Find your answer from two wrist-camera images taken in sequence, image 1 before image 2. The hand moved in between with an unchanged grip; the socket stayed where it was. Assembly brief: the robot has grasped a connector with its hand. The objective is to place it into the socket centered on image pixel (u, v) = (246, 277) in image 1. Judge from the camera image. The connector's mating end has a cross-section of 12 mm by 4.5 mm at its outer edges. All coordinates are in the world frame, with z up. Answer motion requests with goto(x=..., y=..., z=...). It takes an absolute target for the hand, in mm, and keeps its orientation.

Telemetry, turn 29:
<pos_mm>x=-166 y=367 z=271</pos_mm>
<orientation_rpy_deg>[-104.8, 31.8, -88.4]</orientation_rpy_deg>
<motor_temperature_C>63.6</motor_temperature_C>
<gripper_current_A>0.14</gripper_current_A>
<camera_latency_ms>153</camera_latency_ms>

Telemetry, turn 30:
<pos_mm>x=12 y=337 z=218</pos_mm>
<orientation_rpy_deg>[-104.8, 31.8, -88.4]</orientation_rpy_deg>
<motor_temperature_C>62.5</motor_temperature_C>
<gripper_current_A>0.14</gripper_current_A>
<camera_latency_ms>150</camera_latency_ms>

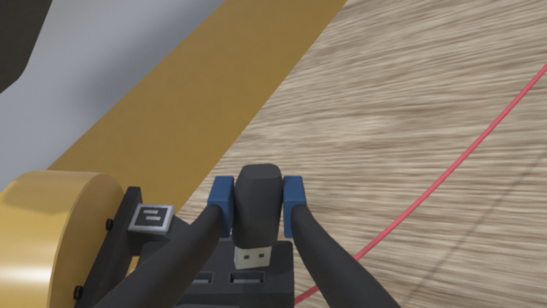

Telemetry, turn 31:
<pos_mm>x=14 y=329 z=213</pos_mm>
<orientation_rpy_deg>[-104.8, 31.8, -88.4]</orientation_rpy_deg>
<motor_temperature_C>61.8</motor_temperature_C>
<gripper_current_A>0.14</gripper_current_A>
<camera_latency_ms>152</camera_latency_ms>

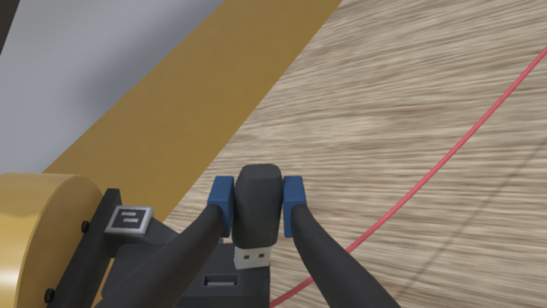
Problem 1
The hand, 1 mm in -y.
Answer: goto(x=14, y=328, z=213)
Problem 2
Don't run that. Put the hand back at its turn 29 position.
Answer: goto(x=-166, y=367, z=271)
